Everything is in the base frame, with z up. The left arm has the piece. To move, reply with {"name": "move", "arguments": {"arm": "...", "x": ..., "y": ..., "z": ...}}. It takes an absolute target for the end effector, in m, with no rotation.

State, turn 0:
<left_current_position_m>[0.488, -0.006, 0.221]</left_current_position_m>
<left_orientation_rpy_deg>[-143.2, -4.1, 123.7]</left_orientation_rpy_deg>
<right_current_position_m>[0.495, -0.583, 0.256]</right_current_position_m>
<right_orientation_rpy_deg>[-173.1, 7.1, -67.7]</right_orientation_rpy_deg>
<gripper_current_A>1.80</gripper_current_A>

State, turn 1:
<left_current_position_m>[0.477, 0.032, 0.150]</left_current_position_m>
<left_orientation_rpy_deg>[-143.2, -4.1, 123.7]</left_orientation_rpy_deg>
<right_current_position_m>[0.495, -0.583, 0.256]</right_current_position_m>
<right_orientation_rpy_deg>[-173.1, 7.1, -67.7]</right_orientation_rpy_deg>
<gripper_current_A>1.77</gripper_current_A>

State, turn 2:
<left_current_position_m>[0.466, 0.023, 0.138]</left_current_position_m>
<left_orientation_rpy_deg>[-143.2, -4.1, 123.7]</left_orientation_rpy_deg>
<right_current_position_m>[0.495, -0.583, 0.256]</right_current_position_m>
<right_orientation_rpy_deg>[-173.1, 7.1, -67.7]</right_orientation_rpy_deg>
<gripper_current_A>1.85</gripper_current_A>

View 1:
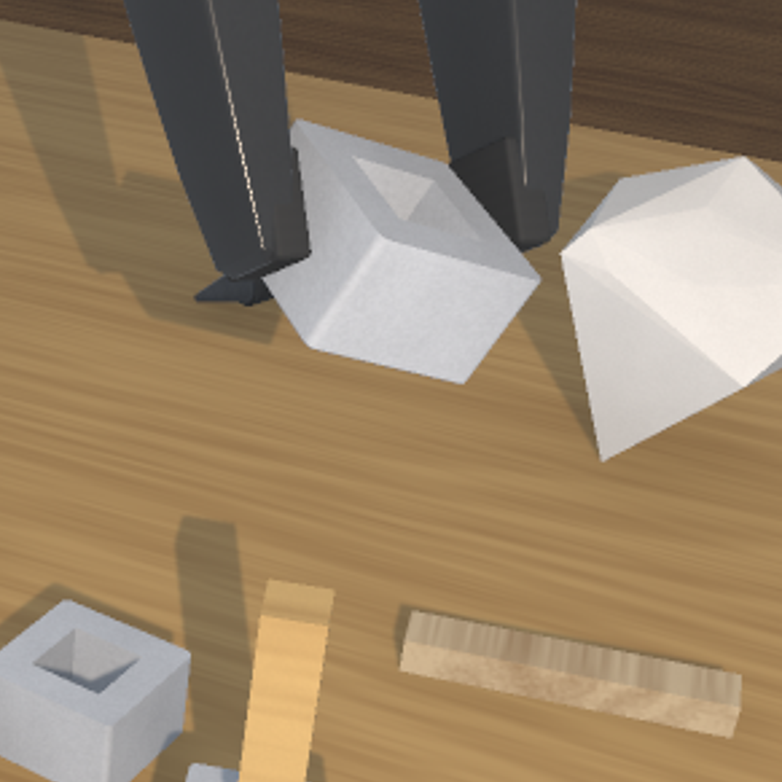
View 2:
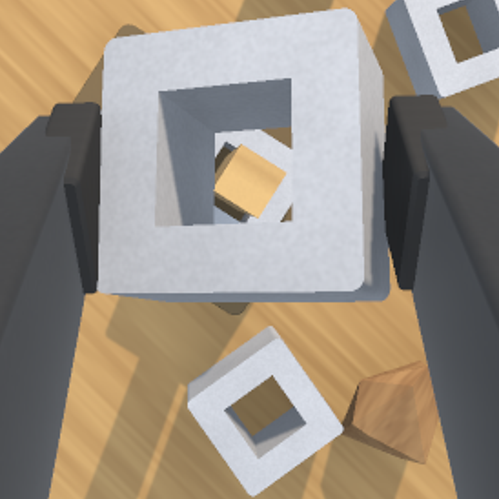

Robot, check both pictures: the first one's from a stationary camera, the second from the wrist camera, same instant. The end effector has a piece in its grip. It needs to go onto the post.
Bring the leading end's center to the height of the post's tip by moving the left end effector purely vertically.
{"name": "move", "arguments": {"arm": "left", "x": 0.466, "y": 0.023, "z": 0.084}}
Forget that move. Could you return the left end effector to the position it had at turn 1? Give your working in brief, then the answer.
Now at [0.466, 0.023, 0.138]
Move by [0.011, 0.009, 0.012]
x: 0.466 + 0.011 = 0.477
y: 0.023 + 0.009 = 0.032
z: 0.138 + 0.012 = 0.150
Final answer: {"name": "move", "arguments": {"arm": "left", "x": 0.477, "y": 0.032, "z": 0.150}}
